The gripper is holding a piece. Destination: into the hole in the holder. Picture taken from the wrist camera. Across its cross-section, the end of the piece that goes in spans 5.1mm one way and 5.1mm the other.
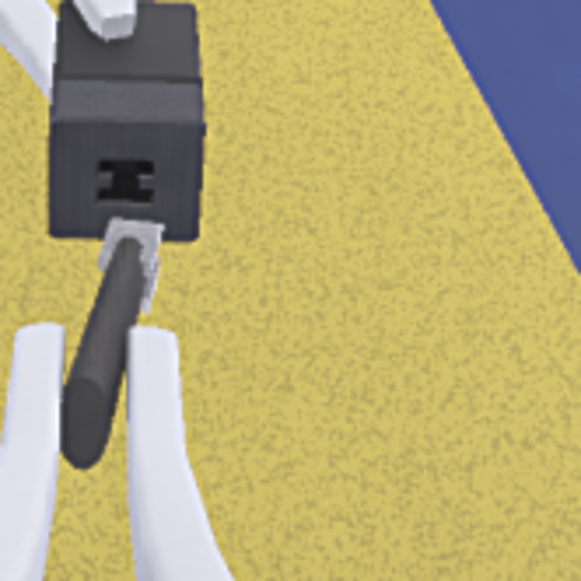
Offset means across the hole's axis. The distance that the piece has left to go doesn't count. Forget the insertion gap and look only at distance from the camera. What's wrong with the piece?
Too far from the camera.
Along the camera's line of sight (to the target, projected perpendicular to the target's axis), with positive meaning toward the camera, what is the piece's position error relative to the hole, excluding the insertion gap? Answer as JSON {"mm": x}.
{"mm": -1}
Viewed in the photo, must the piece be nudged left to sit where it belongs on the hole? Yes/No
Yes
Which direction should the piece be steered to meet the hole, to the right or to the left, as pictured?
It should be steered to the left.
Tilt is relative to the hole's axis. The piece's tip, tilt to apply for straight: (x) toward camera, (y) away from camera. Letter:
x
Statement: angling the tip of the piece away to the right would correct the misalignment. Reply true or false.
false
